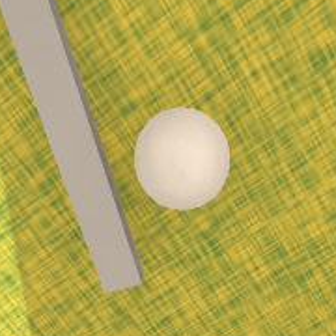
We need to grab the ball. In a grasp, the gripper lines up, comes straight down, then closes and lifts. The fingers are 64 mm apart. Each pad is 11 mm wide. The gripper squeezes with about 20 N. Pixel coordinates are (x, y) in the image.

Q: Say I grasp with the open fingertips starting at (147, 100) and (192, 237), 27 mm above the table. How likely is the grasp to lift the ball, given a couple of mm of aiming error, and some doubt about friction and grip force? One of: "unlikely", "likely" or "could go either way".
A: likely
